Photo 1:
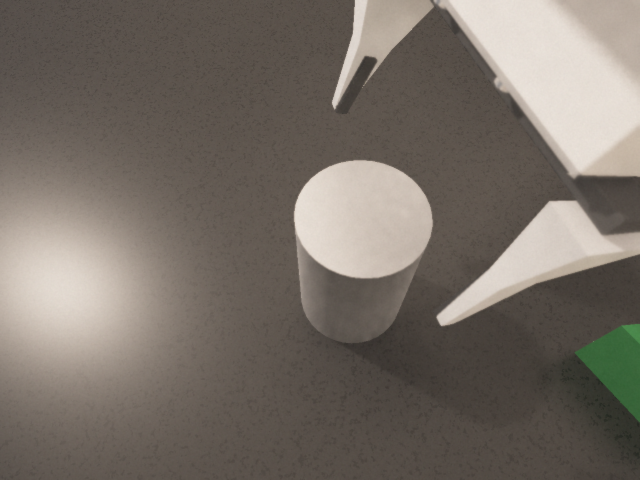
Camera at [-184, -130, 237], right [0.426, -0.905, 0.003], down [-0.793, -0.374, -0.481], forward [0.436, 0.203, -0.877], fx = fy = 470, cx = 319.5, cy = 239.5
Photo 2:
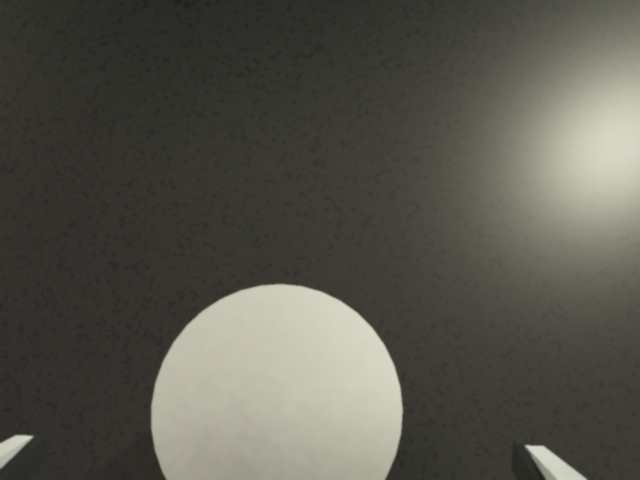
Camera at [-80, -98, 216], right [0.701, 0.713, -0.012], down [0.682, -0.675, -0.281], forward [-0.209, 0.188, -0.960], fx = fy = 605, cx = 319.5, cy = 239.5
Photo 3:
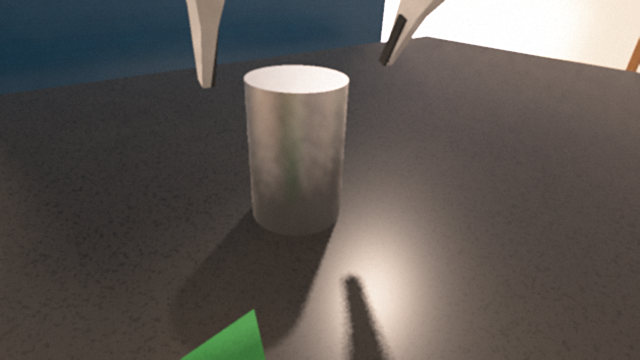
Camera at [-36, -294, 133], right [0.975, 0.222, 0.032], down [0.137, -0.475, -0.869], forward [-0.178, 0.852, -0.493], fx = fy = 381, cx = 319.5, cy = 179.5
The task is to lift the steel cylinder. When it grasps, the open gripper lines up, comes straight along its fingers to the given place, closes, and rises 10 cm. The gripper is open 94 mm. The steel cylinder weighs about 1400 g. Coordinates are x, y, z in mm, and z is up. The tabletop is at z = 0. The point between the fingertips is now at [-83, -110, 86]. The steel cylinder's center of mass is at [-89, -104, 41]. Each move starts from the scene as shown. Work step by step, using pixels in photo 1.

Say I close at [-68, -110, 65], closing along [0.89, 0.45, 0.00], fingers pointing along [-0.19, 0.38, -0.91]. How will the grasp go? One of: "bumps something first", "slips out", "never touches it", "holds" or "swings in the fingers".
Open fingertips: [381, 121] and [402, 303]
Their height above the table: 65 mm
Way in: clear.
The fingers overlap it by 20 mm from their tips.
They meet a corner or a slope.
That's too steep for friction to hold.
Answer: slips out

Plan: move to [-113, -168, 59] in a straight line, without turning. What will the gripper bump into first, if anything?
Path of the gripper's tip: [384, 200] to [488, 355]
Height above the table: 86 mm to 59 mm
After 30 mm, a finger hits the steel cylinder at [375, 170].
Answer: The steel cylinder
